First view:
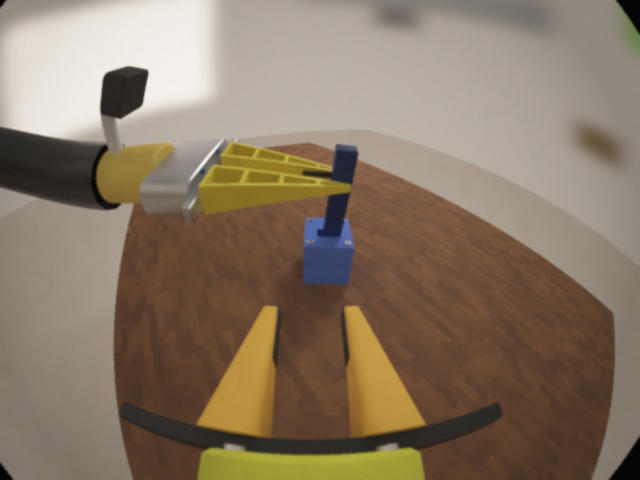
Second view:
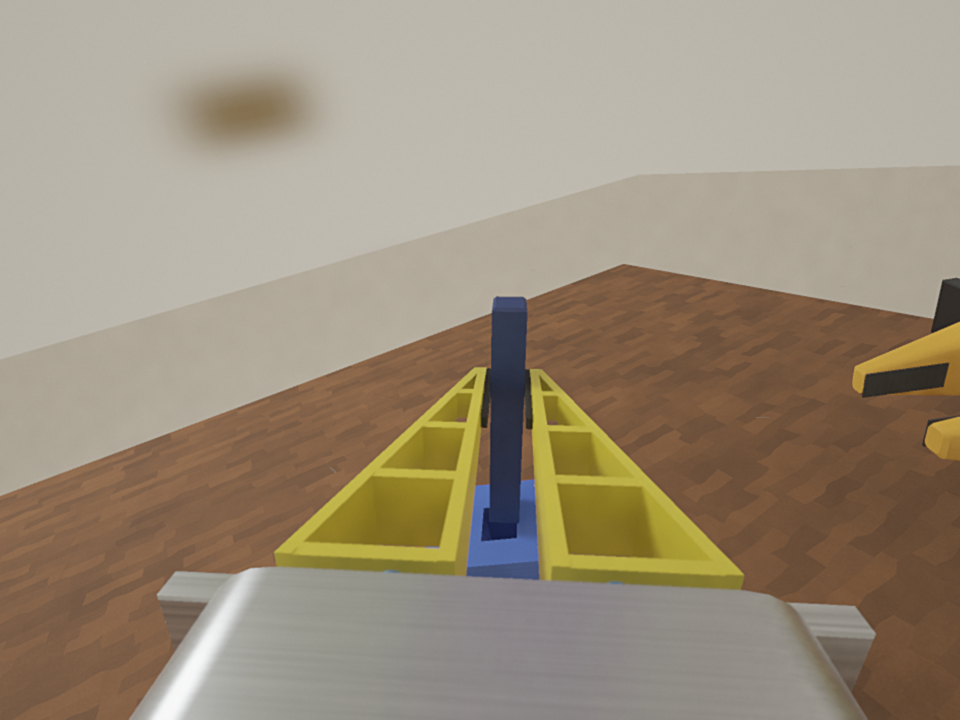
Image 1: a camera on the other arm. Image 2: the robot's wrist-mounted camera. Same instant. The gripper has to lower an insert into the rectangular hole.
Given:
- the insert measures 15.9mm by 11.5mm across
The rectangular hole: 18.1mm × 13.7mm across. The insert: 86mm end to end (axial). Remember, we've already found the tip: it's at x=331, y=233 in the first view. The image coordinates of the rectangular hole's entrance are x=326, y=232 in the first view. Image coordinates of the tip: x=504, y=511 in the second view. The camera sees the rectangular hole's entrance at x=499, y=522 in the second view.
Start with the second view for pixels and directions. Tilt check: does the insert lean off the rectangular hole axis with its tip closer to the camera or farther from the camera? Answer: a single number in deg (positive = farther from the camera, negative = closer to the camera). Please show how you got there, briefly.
If it were straight, the insert would be seen about 49° from end-on
It's seen about 51° from end-on
Its upper end leans 51 - 49 = 2° farther from the camera, so its tip points closer to the camera
=> -2
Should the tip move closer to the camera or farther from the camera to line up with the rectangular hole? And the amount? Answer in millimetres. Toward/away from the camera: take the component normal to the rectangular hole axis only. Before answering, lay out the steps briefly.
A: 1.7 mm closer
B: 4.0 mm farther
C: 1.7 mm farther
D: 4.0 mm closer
The second view: tip at x=504, y=511, rectangular hole at x=499, y=522
The first view: tip at x=331, y=233, rectangular hole at x=326, y=232
Let g be the gap along the axis, d the offset away from the second view's camera, and s the offset to the right in the second view
s ≈ 2.8 mm
In the second view it looks 3.7 mm out along the axis: 0.74 g + 0.68 d - 0.01 s = 3.7
In the first view it looks 4.6 mm across the axis (right is positive): 0.97 d + 0.25 s = 4.6
Solving: g = 1.3 mm, d = 4.0 mm
=> D
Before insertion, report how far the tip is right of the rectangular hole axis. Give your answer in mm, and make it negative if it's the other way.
+2.8
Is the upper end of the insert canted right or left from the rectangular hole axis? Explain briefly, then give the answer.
Tip at x=504, y=511
50 mm back along its center line: x=507, y=398
If it were straight, that would be at x=480, y=403
The difference has a component of 27.0 px right
At about 2.8 px/mm, that's 27.0 / 2.8 = 9.6 mm
Its upper end leans asin(9.6 / 50) = 11° that way, so its tip points left
=> Right
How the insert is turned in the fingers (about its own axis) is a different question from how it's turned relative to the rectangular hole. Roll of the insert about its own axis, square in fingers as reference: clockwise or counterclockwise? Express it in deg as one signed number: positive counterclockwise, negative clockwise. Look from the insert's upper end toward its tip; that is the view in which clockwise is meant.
0
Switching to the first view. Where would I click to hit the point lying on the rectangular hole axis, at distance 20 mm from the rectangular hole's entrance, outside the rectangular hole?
x=327, y=214
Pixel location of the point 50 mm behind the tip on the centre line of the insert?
x=340, y=187
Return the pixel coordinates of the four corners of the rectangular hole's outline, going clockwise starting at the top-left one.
x=317, y=228, x=335, y=229, x=336, y=237, x=317, y=236
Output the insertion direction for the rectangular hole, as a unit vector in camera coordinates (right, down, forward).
[-0.02, 0.83, 0.55]
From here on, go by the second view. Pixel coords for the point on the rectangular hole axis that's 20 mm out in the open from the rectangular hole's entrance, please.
x=490, y=481
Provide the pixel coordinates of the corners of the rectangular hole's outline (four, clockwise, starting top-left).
x=483, y=508, x=516, y=504, x=516, y=538, x=480, y=541
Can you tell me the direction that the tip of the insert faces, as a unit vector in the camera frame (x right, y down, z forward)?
[0.00, 0.93, 0.38]
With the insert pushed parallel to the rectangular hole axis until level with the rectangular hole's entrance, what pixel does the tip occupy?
x=504, y=513
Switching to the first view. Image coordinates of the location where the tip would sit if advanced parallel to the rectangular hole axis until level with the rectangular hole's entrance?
x=331, y=234
